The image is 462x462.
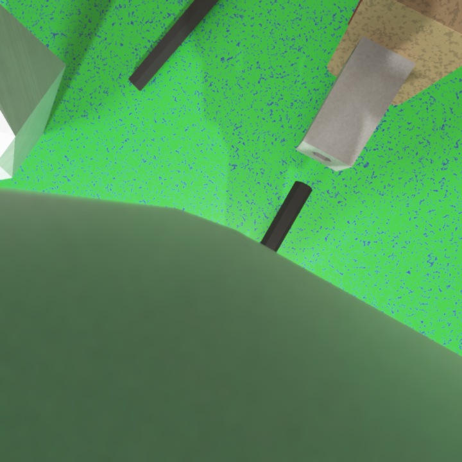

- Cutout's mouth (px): (321, 157)
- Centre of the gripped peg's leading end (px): (304, 184)
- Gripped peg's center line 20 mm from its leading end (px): (281, 225)
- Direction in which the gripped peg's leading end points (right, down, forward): [0.48, -0.87, -0.07]
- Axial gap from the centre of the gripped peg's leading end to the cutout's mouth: 12.8 mm
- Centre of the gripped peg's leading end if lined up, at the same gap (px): (304, 184)
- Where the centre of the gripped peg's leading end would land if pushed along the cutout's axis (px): (320, 157)
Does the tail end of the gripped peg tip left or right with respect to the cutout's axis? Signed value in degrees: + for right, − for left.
1
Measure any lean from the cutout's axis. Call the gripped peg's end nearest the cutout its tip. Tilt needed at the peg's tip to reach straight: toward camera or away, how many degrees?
Toward, 6°
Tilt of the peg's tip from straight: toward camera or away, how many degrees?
Away, 6°
